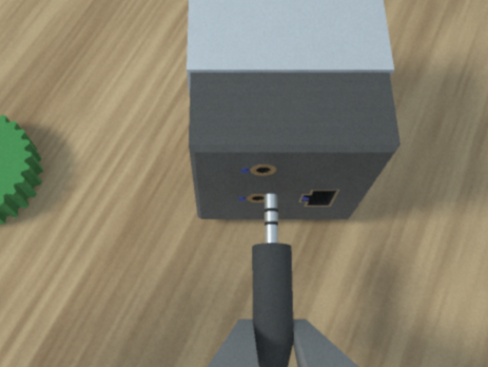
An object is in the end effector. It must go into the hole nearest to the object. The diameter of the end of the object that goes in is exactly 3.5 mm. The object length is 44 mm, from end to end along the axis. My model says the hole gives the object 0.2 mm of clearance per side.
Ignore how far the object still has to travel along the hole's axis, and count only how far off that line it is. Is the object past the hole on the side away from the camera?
Yes
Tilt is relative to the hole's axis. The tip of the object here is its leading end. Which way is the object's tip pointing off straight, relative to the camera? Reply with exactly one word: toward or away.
toward
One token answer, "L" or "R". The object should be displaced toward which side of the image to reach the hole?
L
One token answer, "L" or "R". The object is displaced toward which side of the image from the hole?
R
